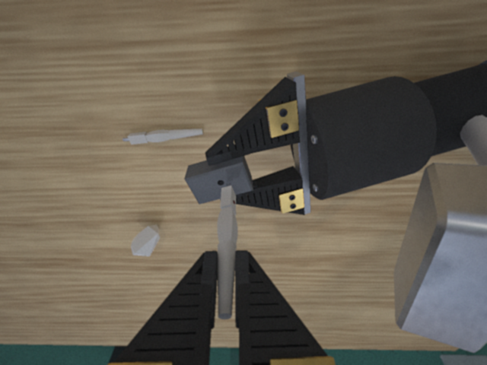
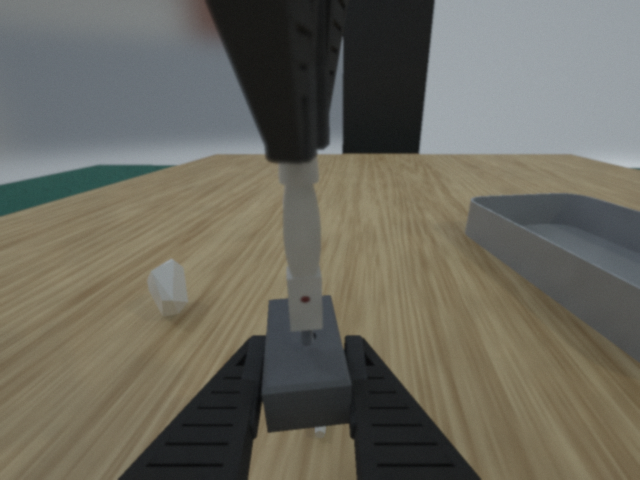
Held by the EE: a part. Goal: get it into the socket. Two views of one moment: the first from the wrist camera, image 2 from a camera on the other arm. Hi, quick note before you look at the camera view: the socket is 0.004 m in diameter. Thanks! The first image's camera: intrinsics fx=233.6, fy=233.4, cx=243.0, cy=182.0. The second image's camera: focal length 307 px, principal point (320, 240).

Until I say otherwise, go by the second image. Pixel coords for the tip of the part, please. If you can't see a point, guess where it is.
(306, 341)

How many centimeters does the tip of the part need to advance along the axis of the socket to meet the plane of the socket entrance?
0.3 cm

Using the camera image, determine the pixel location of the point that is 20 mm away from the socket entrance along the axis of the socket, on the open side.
(307, 278)

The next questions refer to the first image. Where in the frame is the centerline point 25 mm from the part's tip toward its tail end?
(228, 214)

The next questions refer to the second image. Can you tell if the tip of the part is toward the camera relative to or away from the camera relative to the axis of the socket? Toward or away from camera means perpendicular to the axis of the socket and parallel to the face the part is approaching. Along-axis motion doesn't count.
toward

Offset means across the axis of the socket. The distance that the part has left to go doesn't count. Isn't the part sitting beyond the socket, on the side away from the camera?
No

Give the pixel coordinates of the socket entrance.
(309, 335)

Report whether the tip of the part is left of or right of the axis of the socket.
left

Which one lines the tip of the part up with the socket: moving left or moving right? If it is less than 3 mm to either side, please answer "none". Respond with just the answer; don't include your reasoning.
none

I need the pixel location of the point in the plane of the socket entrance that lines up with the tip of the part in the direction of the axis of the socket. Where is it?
(307, 349)

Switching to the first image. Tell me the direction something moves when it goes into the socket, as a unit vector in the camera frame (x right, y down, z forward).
[-0.03, -0.60, 0.80]

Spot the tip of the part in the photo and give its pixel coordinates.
(229, 184)

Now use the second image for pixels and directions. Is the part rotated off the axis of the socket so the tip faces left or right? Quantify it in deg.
0°

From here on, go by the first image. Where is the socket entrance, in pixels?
(220, 182)

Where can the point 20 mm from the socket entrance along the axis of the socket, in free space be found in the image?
(218, 205)

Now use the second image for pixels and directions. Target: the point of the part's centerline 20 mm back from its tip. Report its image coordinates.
(303, 279)

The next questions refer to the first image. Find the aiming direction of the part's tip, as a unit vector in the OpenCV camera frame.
[-0.03, -0.60, 0.80]

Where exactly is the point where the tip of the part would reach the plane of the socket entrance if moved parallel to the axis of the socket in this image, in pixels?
(229, 182)
